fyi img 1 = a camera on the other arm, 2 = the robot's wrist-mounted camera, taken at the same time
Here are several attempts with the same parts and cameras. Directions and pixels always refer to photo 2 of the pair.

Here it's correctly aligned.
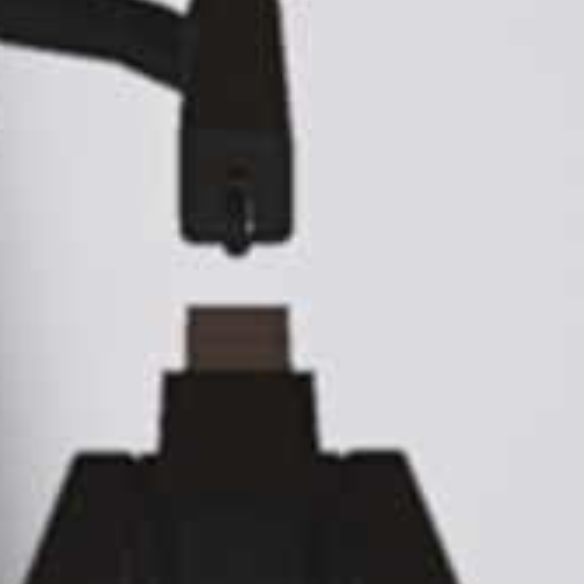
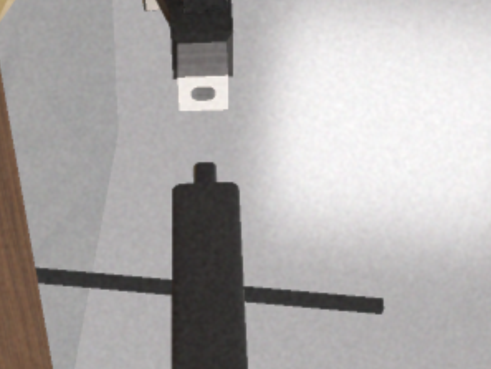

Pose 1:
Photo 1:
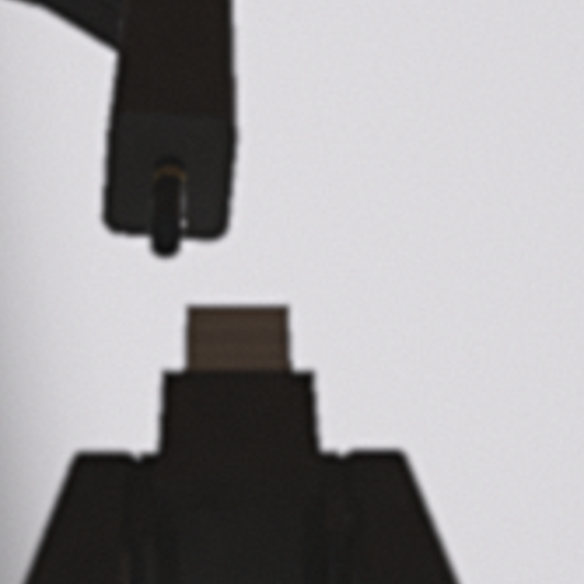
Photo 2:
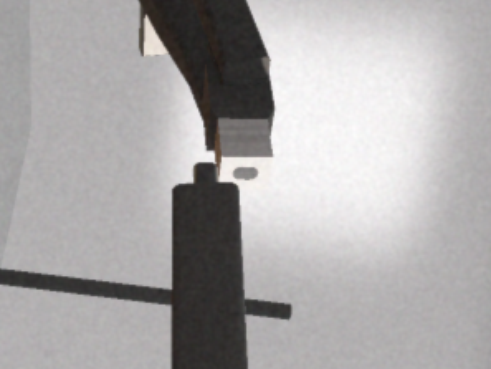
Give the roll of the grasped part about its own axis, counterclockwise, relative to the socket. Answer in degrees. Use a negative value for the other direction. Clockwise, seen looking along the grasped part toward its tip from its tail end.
6

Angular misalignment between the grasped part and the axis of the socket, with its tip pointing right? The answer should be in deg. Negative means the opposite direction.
2

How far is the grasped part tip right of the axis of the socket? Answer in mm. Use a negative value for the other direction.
-7.5

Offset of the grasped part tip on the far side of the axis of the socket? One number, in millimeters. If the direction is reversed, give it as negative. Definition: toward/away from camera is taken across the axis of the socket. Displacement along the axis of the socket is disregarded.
-7.1

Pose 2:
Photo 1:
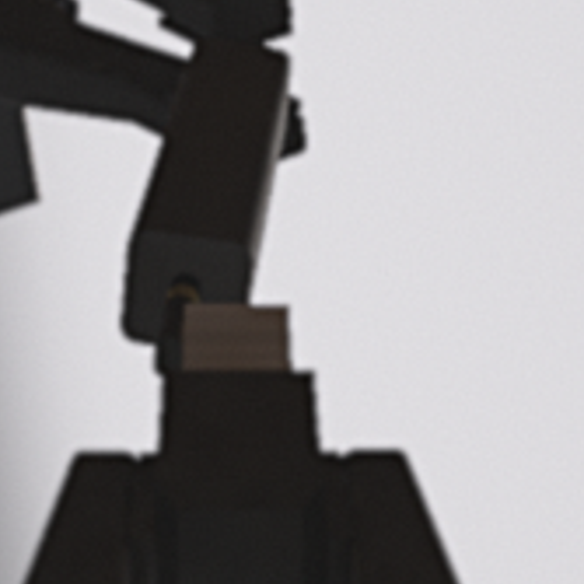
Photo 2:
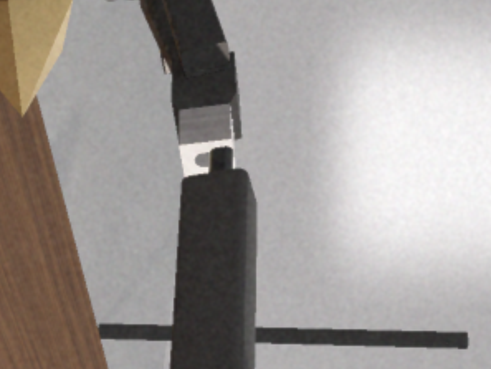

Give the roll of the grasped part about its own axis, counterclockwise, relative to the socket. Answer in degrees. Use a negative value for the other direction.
7

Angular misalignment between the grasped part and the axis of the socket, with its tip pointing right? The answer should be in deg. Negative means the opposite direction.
3

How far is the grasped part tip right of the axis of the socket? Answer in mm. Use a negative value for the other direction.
2.6

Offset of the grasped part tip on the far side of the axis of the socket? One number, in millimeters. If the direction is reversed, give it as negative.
-6.0
